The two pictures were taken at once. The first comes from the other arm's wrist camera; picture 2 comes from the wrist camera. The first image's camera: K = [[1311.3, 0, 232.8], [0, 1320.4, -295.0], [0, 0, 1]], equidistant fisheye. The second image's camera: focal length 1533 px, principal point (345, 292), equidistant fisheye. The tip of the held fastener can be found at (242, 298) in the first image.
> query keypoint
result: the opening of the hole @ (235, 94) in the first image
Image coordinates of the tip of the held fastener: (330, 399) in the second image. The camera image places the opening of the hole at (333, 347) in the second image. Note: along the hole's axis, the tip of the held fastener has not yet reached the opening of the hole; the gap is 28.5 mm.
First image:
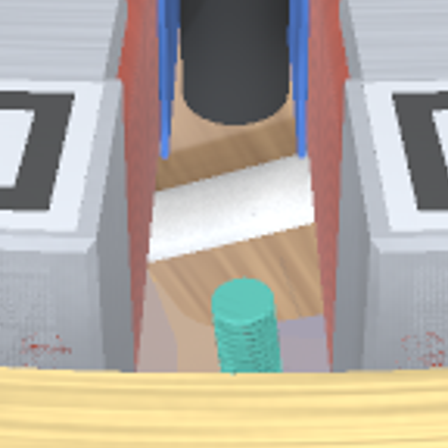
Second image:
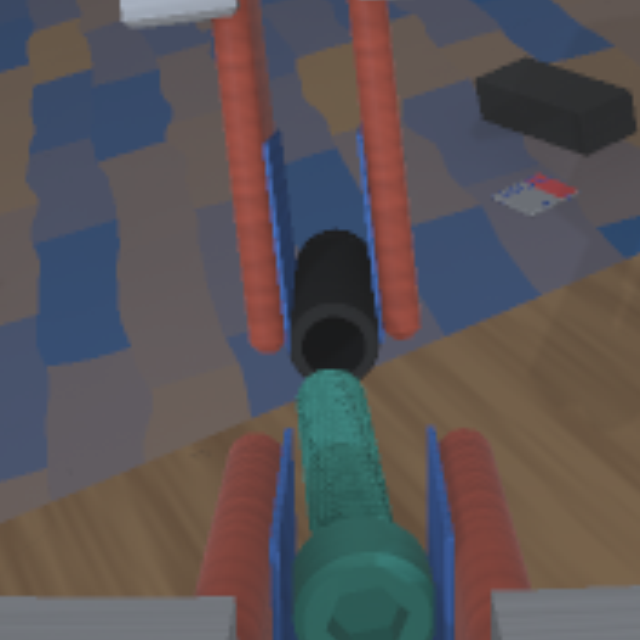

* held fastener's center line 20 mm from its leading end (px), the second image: (343, 478)
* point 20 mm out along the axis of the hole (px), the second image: (332, 409)
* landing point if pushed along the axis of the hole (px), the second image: (332, 311)
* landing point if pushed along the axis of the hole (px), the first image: (239, 121)

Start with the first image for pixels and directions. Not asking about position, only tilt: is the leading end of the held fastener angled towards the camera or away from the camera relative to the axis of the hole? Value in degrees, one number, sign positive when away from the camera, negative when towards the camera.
0

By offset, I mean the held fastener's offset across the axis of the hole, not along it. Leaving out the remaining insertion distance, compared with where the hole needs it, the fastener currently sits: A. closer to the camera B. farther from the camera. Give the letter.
A

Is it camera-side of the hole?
Yes.

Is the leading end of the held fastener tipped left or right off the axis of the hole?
left

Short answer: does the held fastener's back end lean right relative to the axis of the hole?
yes

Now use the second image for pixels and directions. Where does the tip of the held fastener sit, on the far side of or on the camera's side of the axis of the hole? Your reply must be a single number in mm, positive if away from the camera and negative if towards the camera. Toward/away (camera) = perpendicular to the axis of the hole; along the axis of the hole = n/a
-4.9

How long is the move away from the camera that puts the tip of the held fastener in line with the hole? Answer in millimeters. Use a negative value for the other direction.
4.9
